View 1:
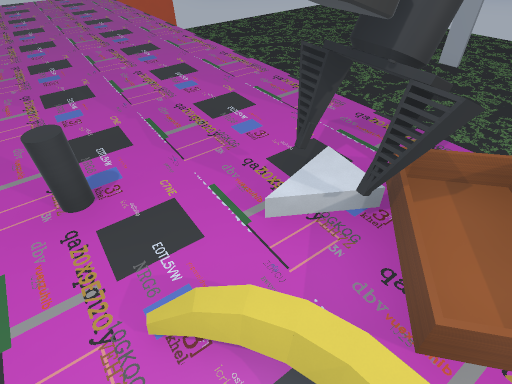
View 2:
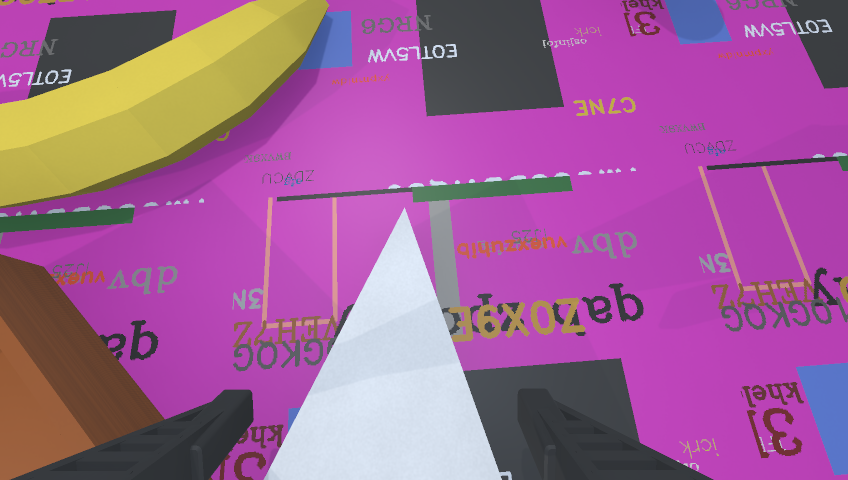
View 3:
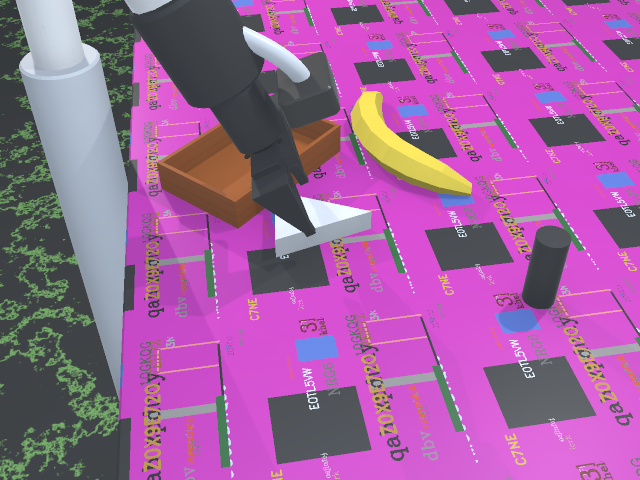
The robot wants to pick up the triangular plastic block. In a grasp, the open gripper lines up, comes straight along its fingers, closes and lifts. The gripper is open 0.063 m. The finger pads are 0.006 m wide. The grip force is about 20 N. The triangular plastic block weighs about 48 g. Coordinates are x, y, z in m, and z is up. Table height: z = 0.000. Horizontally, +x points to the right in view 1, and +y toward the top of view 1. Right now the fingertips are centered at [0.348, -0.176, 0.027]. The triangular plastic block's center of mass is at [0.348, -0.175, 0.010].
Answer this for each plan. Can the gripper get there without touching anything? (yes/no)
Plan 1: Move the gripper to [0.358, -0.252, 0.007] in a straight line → no
